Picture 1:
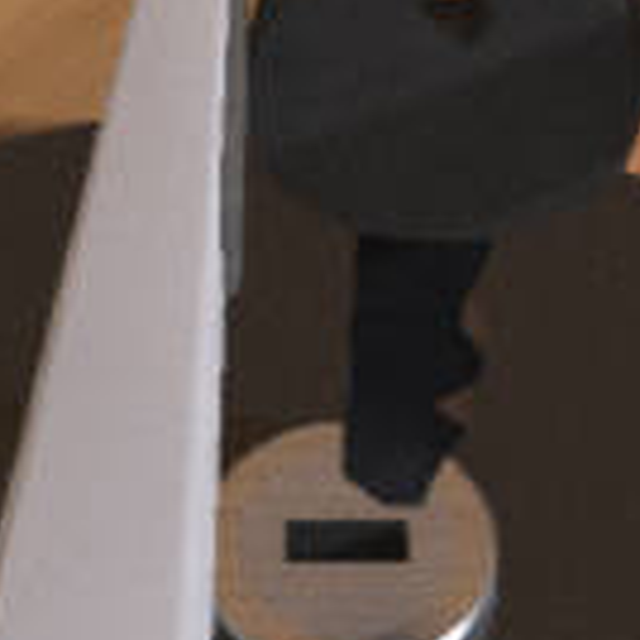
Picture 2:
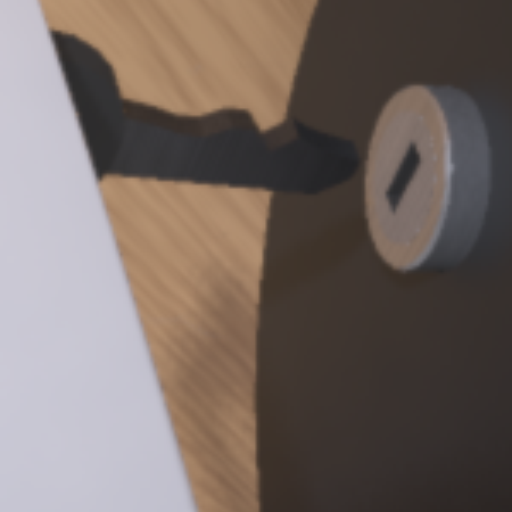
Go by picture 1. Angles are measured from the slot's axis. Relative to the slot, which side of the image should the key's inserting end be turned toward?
Right

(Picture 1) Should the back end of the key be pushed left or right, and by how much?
Left, 2.3°

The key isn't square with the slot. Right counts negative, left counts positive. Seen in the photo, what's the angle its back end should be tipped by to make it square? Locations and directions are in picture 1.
2.3°

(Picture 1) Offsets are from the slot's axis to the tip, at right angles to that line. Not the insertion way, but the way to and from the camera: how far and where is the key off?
1.2 mm too close to the camera

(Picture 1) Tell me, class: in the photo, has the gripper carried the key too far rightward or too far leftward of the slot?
It has carried it too far rightward.

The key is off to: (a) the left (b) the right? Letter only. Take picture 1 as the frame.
b

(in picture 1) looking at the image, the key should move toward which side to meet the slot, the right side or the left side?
the left side
